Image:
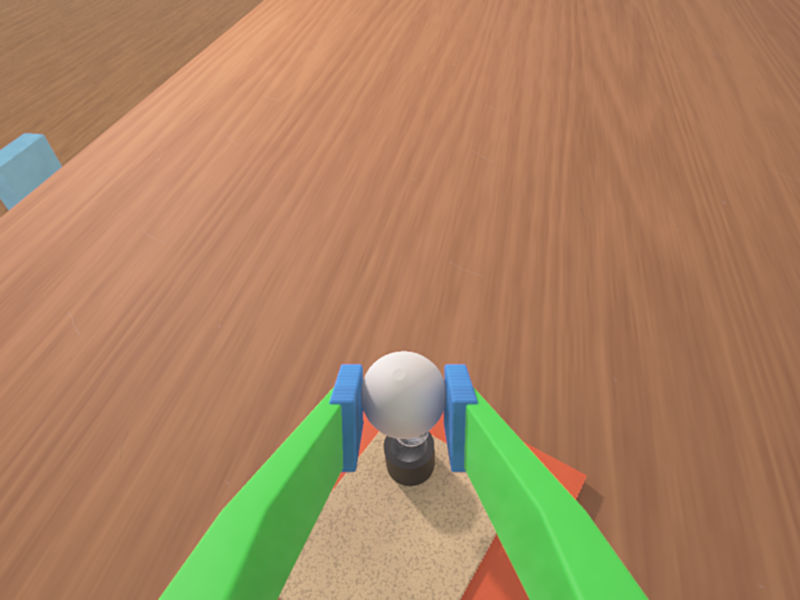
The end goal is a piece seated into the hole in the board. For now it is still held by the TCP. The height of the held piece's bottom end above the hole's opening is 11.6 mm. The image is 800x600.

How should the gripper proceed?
Tilt the piece's back end 4° right and 8° away from the camera, pivoting on its bottom. Move the piece 1.6 mm left. Then slide it straight in.
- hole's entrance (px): (408, 445)
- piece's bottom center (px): (411, 430)
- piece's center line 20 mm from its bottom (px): (406, 408)
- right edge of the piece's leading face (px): (428, 428)
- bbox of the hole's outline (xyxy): [391, 429, 426, 461]
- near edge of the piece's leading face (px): (413, 446)
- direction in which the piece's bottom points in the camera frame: [0.10, 0.59, 0.80]
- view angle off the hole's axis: 29°
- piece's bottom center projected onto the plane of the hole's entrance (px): (412, 445)
